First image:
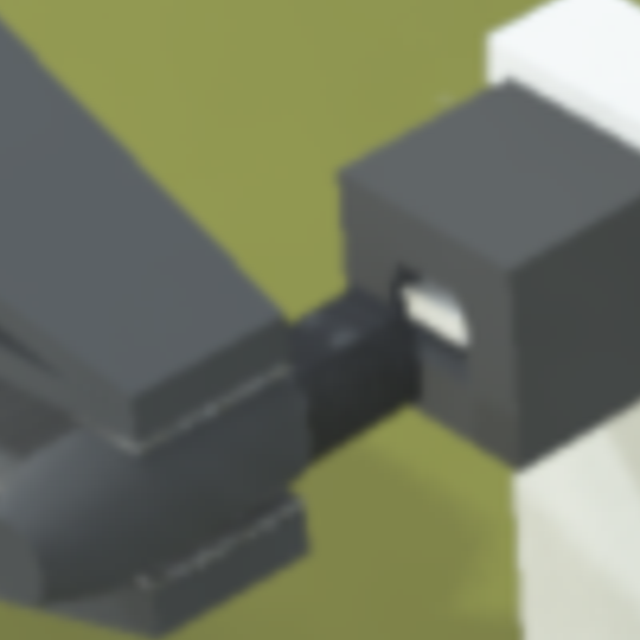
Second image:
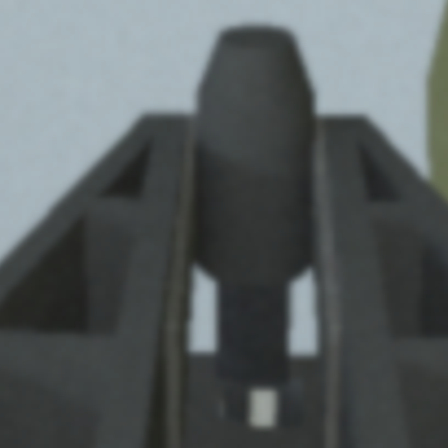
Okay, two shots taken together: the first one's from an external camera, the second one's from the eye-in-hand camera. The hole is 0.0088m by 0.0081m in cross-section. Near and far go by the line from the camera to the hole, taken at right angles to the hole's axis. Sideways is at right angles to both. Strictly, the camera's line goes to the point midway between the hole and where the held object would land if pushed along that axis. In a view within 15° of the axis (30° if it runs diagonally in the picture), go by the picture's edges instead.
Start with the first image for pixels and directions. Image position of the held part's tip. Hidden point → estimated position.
(386, 336)
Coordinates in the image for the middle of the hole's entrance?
(428, 322)
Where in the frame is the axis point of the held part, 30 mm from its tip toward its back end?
(82, 518)
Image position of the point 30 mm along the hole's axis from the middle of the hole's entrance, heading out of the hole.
(120, 497)
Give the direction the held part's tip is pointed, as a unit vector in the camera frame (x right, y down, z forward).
[0.67, -0.37, 0.64]
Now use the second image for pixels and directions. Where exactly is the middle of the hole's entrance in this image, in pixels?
(262, 401)
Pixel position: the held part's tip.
(252, 365)
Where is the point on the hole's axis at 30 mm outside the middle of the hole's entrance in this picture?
(265, 147)
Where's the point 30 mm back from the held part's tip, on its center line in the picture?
(255, 101)
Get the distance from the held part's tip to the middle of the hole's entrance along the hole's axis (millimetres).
4.4 mm
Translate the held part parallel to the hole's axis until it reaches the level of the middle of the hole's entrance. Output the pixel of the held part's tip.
(252, 399)
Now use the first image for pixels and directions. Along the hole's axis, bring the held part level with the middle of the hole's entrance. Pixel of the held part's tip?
(430, 311)
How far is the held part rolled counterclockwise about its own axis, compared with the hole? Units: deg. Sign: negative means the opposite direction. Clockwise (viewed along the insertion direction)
+1.8
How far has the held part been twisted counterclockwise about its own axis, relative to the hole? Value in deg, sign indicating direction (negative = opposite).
+1.8
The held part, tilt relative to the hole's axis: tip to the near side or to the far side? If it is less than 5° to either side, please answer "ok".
ok
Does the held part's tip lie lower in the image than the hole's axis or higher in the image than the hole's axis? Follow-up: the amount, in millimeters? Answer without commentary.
Higher, 0.6 mm
